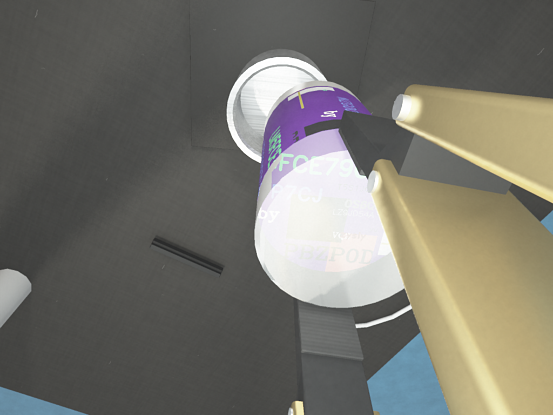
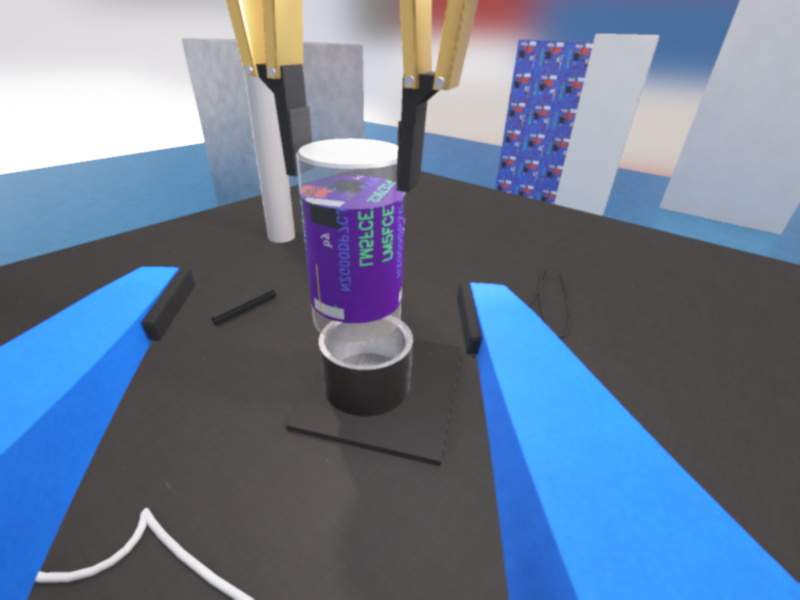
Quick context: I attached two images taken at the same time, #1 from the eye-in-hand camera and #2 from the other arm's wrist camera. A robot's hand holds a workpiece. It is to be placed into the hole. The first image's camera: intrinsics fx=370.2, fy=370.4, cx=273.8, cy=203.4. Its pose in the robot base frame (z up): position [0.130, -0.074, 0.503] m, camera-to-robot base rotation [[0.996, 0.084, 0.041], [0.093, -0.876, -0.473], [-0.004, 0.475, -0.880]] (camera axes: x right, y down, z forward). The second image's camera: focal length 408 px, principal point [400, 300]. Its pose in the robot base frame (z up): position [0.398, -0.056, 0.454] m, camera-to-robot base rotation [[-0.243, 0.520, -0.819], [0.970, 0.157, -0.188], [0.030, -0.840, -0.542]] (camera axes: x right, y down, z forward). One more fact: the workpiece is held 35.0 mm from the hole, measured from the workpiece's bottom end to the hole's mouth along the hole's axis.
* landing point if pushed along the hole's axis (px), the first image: [310, 118]
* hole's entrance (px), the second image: [366, 337]
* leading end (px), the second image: [357, 317]
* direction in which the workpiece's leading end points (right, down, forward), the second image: [-0.03, 0.84, 0.54]
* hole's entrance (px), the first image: [281, 115]
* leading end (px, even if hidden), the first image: [315, 133]
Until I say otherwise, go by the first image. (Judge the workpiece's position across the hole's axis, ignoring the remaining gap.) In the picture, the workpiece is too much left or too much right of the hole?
Too much right
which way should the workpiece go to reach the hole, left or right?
left
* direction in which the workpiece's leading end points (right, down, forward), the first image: [0.00, -0.48, 0.88]
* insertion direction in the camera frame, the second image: [-0.03, 0.84, 0.54]
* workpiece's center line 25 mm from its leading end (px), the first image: [319, 146]
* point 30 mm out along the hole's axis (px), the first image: [282, 128]
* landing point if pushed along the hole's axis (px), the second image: [358, 353]
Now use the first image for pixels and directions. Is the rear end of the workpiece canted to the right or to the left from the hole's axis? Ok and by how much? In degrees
0°
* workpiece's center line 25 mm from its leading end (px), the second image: [356, 289]
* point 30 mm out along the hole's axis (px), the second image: [365, 308]
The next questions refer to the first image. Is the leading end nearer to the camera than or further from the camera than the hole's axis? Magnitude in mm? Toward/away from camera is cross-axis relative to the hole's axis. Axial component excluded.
6 mm further
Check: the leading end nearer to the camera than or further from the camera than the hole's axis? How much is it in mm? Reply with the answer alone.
6 mm further
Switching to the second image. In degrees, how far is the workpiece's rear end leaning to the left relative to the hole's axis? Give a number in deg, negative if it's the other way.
0
